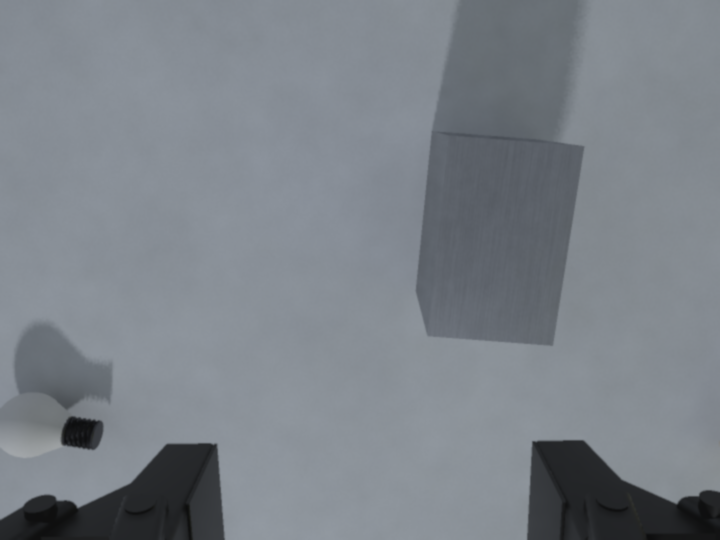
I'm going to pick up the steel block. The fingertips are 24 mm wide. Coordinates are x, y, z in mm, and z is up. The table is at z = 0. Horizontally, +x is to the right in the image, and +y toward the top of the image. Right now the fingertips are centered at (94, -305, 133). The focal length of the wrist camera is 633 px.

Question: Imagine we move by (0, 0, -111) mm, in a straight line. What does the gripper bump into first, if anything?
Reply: The steel block

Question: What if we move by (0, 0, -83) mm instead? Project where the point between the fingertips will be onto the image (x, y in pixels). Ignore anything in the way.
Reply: (372, 344)

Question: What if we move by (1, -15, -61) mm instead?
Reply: (375, 420)

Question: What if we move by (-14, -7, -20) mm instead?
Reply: (311, 471)

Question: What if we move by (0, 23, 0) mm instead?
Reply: (375, 384)
